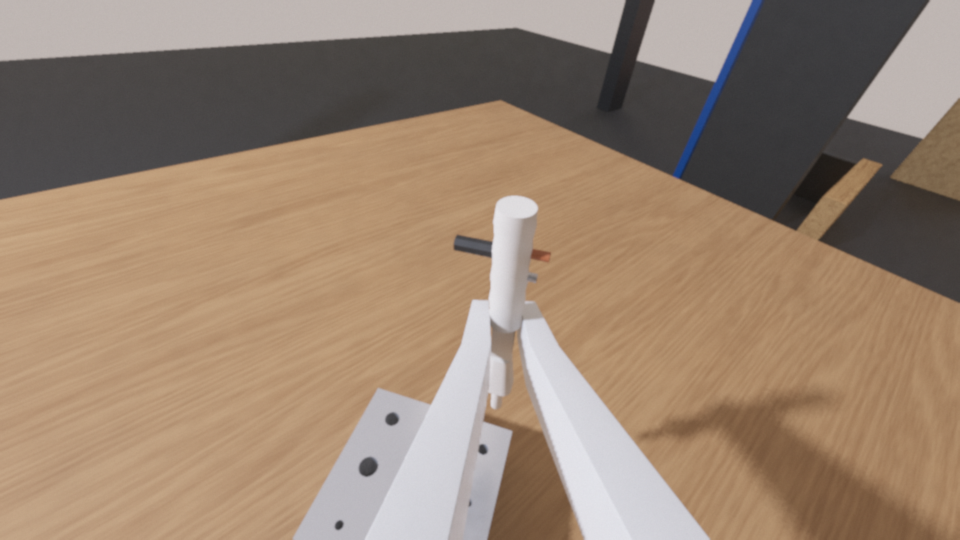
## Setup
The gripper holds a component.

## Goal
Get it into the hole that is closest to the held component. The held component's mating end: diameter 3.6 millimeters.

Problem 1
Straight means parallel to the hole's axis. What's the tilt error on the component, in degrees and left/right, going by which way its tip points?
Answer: 3° right

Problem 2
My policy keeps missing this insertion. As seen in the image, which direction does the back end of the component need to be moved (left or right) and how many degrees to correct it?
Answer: Right, 3 degrees

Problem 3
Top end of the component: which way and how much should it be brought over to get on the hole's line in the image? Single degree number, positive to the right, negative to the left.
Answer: 3°

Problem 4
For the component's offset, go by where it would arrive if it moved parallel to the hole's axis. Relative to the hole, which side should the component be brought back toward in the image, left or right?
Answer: Left

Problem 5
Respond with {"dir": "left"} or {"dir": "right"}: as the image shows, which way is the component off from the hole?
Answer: {"dir": "right"}

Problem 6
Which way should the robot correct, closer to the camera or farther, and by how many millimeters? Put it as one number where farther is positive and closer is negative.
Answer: -2.8 mm

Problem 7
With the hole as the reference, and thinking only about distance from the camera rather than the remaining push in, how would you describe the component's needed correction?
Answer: Closer to the camera

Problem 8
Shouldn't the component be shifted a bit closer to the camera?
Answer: Yes
